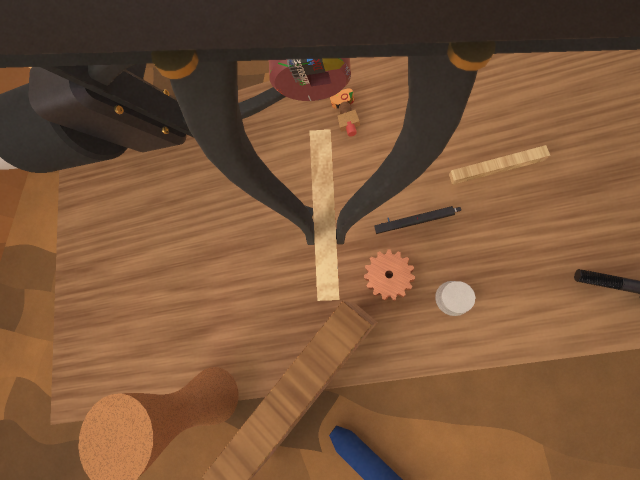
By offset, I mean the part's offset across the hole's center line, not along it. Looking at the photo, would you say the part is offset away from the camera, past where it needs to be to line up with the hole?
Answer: No

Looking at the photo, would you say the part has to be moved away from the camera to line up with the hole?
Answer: Yes

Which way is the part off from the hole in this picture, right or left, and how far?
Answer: Left, 0.8 mm

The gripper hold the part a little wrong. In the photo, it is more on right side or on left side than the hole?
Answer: Left side
